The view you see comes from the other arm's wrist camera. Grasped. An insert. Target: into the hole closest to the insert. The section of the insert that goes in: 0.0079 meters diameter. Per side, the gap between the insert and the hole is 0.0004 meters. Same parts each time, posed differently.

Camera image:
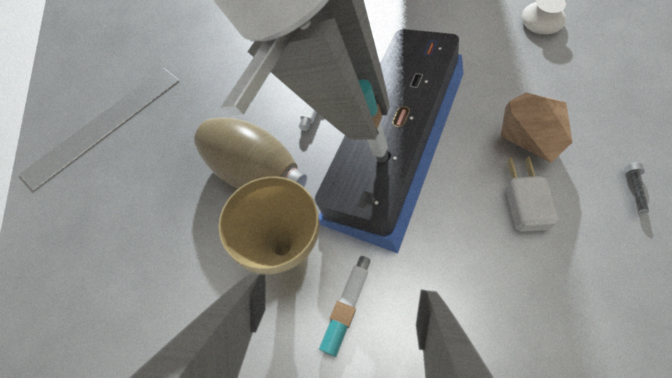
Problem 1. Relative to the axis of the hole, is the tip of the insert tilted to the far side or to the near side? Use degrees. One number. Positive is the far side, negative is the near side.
-2
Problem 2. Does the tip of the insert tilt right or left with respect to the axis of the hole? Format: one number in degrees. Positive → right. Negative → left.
4
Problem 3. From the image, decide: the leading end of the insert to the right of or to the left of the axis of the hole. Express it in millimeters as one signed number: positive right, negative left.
-1
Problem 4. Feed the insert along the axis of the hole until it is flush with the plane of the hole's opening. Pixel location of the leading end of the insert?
[382, 158]
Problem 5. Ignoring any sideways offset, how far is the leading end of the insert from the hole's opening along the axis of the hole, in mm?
1 mm

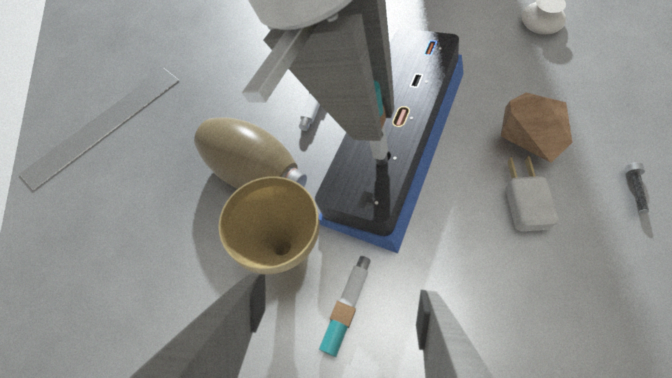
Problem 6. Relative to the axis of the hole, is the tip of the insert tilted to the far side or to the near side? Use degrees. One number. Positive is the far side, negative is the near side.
-3
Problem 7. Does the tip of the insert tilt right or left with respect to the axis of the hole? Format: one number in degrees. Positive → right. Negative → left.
-1
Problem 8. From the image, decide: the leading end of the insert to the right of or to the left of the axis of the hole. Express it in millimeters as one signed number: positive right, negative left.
-2
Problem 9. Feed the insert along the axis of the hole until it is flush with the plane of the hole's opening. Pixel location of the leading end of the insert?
[382, 161]
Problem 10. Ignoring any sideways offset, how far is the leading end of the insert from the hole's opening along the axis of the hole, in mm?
1 mm

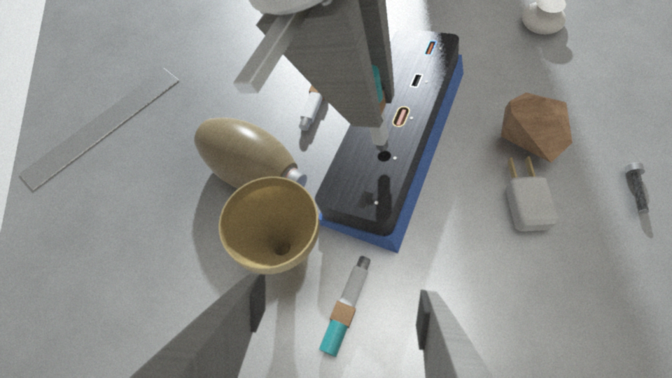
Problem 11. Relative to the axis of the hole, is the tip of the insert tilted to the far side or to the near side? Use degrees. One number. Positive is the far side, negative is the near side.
0
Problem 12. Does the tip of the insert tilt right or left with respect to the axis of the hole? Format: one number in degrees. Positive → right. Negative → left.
0
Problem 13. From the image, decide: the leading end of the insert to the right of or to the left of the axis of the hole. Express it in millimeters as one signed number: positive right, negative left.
0
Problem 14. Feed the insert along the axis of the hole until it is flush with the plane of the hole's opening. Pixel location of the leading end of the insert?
[384, 156]
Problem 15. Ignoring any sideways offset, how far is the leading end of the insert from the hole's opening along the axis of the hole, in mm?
11 mm

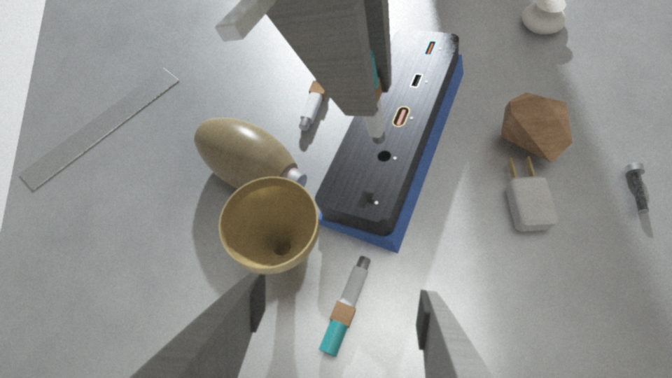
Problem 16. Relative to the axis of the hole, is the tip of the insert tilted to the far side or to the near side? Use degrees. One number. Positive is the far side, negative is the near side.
-1
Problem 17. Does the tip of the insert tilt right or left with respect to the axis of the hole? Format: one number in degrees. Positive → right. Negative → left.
0
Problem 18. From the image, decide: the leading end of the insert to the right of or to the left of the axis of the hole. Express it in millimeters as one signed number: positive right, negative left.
-1
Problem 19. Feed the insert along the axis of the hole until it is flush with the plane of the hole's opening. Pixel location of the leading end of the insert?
[383, 162]
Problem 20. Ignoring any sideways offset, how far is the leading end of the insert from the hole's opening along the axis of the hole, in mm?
26 mm

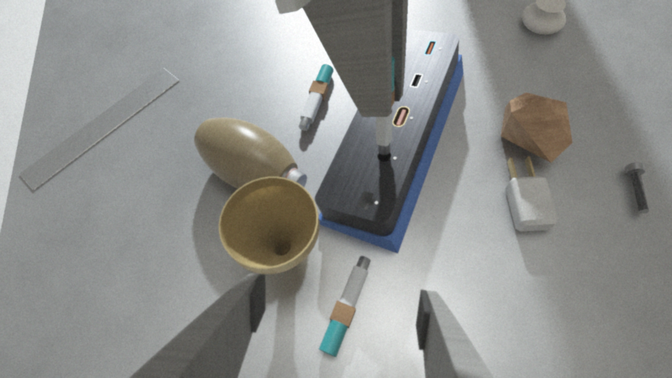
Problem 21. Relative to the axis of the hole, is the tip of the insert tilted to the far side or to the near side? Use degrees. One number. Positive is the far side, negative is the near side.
-16
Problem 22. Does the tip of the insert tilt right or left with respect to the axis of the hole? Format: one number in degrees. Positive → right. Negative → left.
-9
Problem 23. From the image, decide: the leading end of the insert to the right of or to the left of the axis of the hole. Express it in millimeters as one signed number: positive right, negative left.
1
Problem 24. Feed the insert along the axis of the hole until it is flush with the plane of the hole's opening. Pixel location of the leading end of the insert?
[384, 154]
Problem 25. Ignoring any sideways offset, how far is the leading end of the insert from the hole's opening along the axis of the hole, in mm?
3 mm

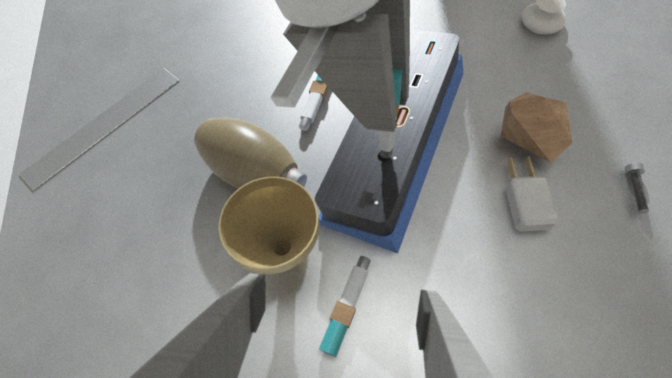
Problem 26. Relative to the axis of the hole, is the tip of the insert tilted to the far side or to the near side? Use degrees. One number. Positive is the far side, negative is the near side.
-5
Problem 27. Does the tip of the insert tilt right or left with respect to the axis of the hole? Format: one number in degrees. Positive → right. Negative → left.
-10
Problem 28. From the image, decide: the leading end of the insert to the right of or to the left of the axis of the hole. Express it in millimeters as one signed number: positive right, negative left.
2
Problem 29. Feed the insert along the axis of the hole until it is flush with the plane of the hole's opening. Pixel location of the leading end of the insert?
[386, 156]
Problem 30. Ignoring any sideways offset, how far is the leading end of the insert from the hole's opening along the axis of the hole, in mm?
3 mm

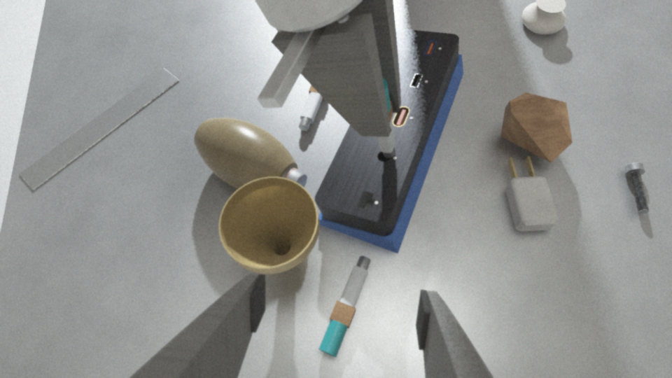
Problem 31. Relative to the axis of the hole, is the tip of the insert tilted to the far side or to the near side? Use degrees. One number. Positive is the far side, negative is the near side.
1
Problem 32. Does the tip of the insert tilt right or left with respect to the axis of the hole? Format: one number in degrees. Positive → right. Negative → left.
0
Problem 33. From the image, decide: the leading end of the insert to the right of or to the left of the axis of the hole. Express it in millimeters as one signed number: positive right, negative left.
4
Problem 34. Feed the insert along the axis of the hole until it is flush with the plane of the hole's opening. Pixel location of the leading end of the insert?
[389, 153]
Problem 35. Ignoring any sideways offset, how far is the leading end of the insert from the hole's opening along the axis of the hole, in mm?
0 mm

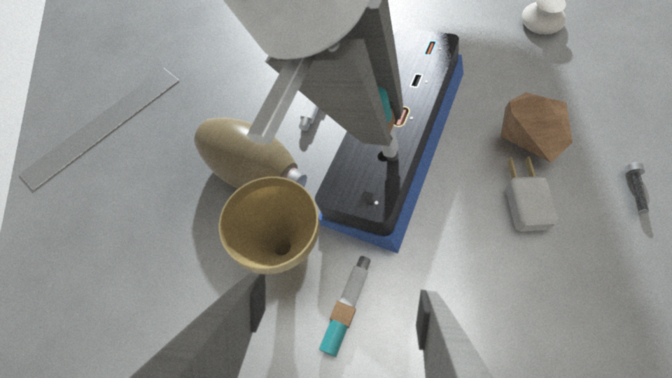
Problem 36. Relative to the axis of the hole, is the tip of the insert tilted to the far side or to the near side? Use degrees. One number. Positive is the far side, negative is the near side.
5
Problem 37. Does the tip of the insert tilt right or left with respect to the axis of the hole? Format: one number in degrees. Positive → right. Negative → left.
3
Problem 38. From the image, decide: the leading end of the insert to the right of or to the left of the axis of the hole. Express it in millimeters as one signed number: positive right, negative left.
5
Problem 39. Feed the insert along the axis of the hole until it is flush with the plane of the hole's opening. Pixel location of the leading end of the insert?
[392, 157]
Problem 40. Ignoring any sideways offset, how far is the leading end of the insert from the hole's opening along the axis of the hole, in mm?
1 mm
